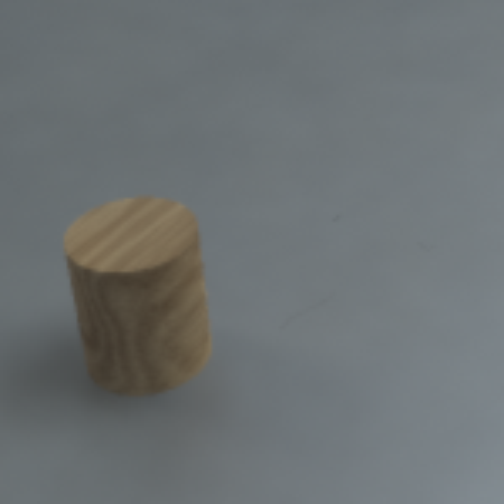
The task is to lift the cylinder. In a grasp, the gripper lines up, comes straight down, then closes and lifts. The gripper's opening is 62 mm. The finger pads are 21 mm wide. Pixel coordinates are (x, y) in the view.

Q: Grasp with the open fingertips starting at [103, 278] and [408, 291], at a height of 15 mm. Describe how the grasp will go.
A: A finger hits the cylinder on the way in.
